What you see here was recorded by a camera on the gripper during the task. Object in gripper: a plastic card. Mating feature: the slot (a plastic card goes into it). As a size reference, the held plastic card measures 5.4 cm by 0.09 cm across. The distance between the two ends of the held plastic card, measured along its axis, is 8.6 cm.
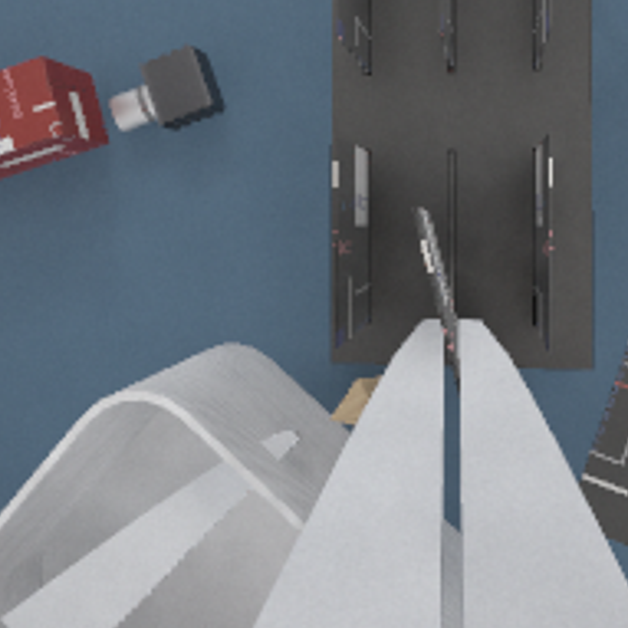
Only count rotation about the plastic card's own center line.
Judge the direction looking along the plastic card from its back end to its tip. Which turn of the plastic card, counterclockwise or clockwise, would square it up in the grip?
clockwise
